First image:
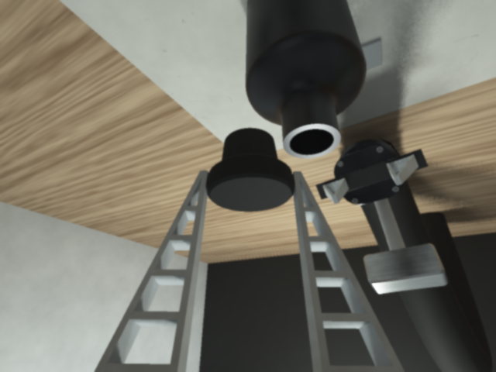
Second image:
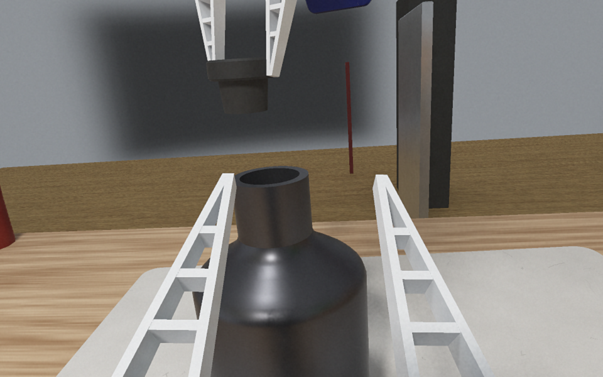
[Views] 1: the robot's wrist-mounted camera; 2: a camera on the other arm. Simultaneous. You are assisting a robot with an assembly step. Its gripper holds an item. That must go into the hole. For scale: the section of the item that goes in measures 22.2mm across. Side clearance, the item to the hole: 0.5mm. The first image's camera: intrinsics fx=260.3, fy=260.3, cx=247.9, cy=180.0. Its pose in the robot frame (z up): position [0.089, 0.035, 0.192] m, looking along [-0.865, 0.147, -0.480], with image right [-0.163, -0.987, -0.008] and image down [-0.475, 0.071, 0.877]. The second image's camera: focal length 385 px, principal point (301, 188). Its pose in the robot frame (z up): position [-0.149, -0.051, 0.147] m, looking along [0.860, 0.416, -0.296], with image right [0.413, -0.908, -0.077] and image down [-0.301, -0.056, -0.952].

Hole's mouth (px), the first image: (311, 142)
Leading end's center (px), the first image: (249, 143)
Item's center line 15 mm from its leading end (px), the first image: (250, 176)
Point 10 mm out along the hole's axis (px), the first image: (313, 158)
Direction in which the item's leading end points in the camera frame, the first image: [-0.02, -0.88, 0.47]
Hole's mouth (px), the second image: (269, 175)
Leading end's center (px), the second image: (246, 111)
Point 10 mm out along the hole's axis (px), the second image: (266, 150)
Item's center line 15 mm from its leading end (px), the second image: (242, 77)
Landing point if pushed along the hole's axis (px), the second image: (251, 155)
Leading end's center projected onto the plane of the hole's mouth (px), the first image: (249, 104)
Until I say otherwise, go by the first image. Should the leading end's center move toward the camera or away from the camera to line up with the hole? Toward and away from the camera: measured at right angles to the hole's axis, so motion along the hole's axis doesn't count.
Away
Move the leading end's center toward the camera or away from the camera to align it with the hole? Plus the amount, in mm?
32.2 mm away
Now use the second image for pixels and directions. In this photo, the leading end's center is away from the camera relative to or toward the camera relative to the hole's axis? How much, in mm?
42.0 mm away
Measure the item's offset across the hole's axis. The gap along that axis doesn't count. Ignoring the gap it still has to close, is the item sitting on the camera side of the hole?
No
